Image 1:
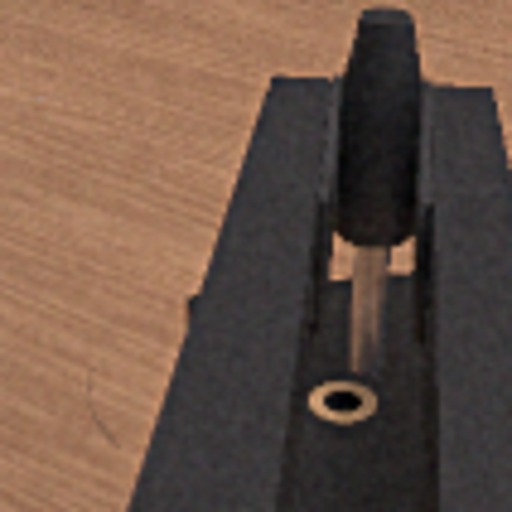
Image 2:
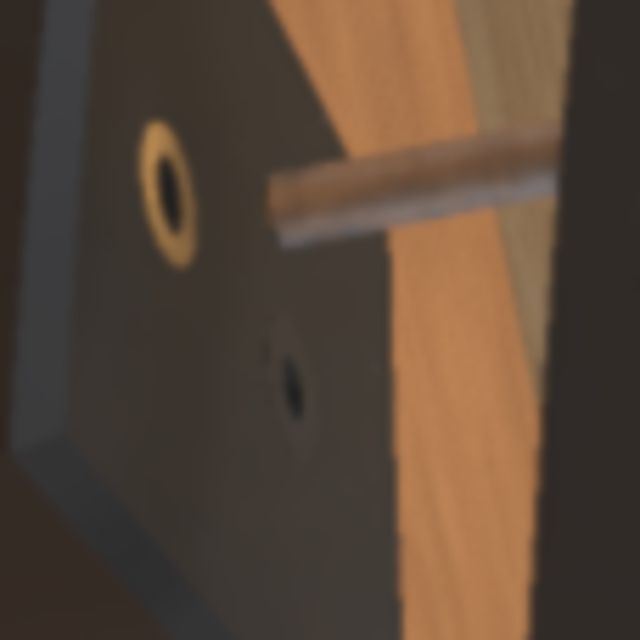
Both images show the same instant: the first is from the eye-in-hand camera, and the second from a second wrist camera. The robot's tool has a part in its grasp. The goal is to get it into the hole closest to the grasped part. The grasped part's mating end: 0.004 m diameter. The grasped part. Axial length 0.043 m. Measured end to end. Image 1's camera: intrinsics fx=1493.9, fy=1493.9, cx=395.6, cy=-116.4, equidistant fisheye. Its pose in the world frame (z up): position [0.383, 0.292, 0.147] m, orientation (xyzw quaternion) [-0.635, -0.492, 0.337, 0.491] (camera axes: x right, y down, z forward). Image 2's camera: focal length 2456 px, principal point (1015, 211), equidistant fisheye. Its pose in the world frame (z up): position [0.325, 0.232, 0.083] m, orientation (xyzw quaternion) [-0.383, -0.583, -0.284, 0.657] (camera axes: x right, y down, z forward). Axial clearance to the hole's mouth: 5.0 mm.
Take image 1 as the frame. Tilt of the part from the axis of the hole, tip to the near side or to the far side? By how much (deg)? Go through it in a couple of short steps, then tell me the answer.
Tip at (365, 368)
30 mm back along its center line: (379, 130)
If it were straight, that would be at (378, 134)
The difference has a component of 4.5 px to the far side
At about 4.24 px/mm, that's 4.5 / 4.24 = 1.1 mm
Its rear end leans asin(1.1 / 30) = 2° that way, so its tip points to the near side
=> Near side, 2°
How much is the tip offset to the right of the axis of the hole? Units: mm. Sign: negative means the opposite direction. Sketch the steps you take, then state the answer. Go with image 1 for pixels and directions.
Tip at (365, 368), hole at (343, 401)
Gap along the axis ≈ 5.0 mm
Pushed straight in, it lands at (363, 403)
Its miss has a component of 20.4 px right
Scale that way ≈ 8.72 px/mm
Offset = 20.4 / 8.72 = 2.3 mm
=> 2.3
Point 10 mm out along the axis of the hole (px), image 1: (346, 331)
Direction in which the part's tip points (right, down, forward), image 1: [-0.06, 0.96, 0.26]
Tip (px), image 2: (269, 213)
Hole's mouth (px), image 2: (168, 194)
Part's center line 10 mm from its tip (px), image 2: (449, 177)
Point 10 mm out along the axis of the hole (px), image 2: (345, 161)
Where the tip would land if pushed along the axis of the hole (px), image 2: (182, 230)
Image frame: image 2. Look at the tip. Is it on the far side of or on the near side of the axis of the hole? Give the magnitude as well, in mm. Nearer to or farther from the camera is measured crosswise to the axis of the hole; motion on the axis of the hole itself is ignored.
Far side, 1.2 mm
